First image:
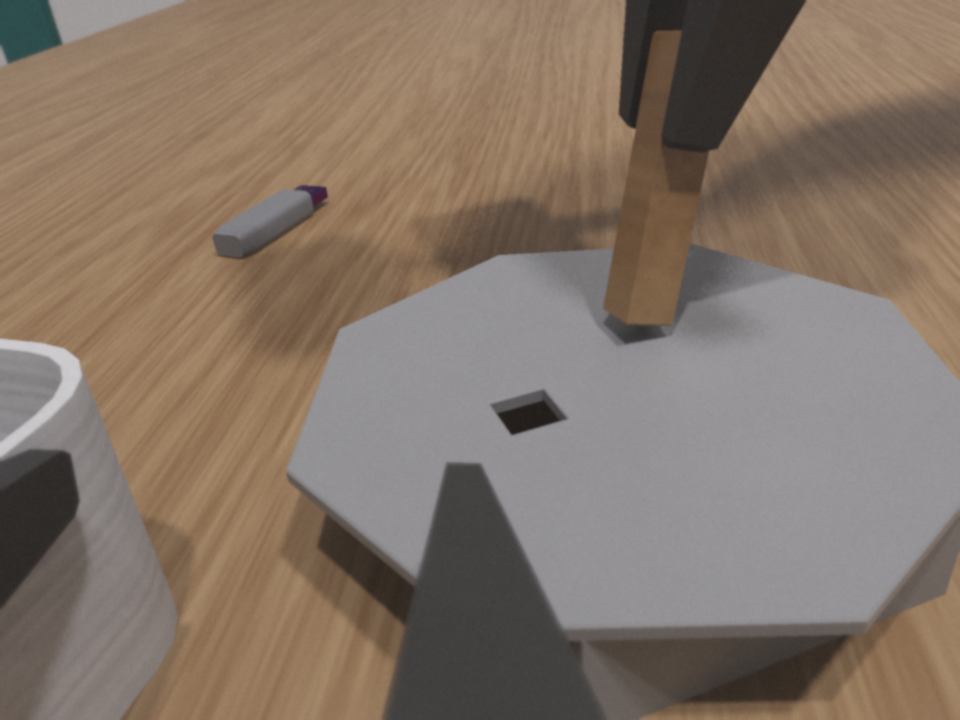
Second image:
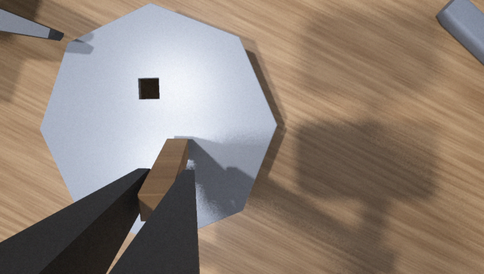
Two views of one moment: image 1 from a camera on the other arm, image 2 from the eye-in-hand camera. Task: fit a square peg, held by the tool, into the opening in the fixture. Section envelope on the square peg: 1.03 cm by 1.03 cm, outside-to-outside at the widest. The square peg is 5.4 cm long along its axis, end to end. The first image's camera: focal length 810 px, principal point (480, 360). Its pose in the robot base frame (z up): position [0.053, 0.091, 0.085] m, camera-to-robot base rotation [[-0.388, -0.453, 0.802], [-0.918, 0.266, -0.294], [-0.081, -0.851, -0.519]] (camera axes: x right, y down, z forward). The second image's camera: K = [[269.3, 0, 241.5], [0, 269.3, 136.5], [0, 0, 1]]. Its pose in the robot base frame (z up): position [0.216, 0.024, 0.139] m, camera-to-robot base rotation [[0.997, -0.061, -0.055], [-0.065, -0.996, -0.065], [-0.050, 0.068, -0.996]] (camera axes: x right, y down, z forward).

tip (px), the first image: (636, 318)
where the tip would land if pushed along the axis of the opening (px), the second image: (180, 146)
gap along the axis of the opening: 3 mm
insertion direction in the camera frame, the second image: [0.05, -0.07, 1.00]
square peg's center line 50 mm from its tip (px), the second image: (157, 202)
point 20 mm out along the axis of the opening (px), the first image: (522, 312)
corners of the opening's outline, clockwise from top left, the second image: (138, 78), (158, 77), (159, 98), (139, 99)
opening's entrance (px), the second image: (148, 88)
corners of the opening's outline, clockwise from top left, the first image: (489, 403), (543, 388), (568, 418), (511, 434)
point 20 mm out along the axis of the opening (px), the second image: (131, 83)
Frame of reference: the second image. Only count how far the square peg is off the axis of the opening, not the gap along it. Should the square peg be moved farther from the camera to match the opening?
Yes
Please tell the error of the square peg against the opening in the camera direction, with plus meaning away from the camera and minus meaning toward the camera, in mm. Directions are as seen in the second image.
-16 mm
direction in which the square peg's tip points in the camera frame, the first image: [-0.13, 0.94, 0.32]
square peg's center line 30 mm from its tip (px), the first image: (666, 167)
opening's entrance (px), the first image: (528, 410)
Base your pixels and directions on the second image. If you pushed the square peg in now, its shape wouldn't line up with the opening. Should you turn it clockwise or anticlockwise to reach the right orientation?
Turn it anticlockwise.
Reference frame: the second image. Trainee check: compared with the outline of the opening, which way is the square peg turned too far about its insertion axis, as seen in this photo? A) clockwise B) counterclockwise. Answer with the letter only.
A
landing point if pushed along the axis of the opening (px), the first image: (636, 332)
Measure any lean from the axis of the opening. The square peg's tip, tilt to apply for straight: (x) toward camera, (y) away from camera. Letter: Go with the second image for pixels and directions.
x
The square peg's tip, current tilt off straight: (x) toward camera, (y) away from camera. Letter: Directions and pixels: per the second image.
y
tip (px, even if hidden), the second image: (178, 147)
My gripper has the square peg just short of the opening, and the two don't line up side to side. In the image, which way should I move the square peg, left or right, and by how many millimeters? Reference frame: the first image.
Left, 21 mm
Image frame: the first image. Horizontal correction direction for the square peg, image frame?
left
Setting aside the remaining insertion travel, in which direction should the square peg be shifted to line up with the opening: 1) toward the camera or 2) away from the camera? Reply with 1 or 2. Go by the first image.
1
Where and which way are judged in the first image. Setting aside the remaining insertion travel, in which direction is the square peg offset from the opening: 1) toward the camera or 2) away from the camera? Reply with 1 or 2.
2
